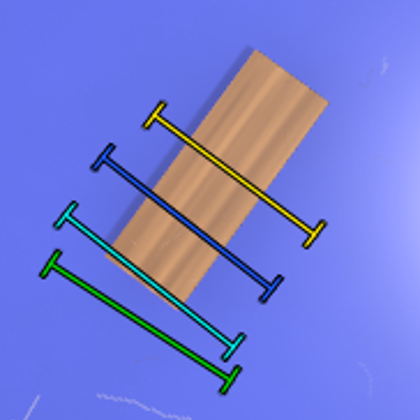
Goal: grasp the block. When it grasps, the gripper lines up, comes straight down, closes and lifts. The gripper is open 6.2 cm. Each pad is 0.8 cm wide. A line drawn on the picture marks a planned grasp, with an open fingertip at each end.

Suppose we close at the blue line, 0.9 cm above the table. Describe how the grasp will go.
It's held firmly, and lifts cleanly.
